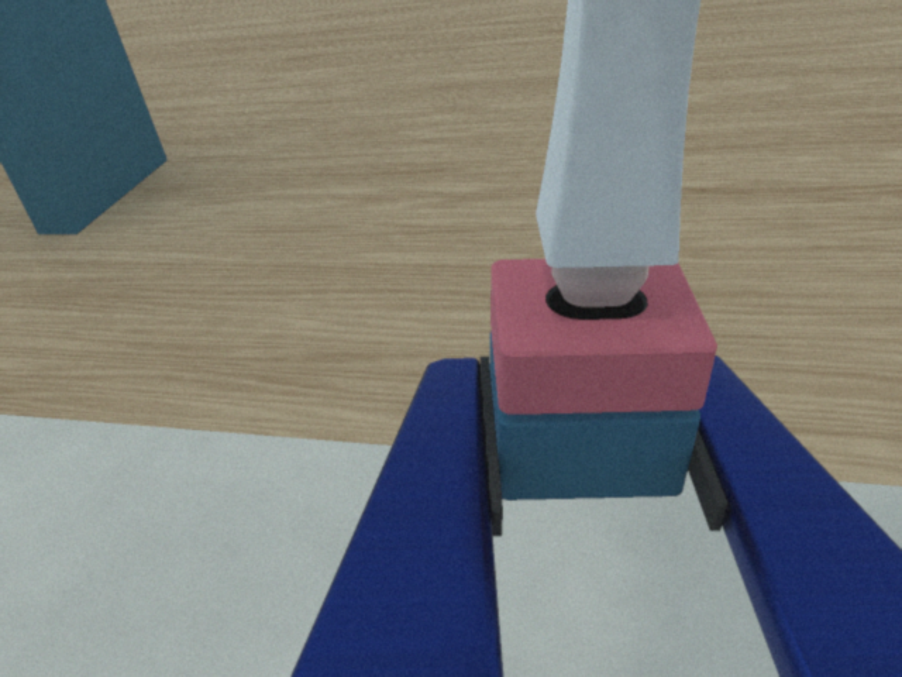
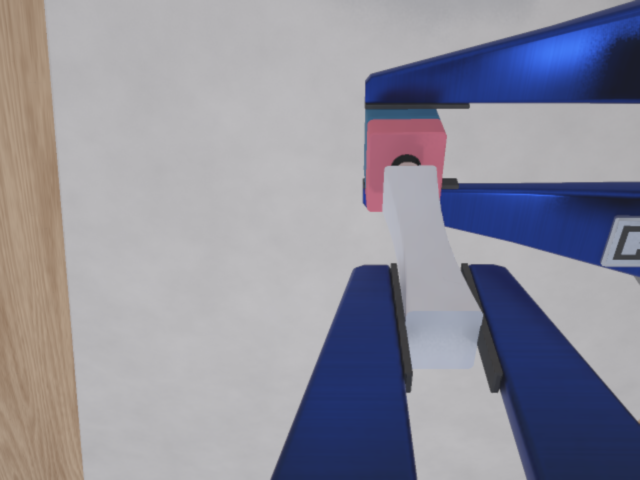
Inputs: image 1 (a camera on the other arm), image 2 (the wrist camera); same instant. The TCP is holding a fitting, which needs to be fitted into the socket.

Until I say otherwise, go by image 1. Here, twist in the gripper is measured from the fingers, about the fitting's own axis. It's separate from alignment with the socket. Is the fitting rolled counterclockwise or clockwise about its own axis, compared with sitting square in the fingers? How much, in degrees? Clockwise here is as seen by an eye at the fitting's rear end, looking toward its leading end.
0 deg
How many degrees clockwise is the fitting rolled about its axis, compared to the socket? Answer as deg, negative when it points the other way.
0
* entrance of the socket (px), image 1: (596, 299)
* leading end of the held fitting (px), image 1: (596, 293)
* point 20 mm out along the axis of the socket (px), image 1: (616, 126)
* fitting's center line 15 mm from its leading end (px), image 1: (611, 167)
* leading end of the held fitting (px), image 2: (405, 176)
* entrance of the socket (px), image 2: (405, 174)
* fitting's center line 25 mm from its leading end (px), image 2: (417, 232)
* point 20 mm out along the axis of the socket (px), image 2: (414, 217)
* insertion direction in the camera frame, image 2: [0.03, -0.57, 0.82]
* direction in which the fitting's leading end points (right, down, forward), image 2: [0.03, -0.57, 0.82]
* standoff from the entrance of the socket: 1 mm
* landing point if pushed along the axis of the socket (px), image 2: (405, 174)
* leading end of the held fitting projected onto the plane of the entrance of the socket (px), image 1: (596, 299)
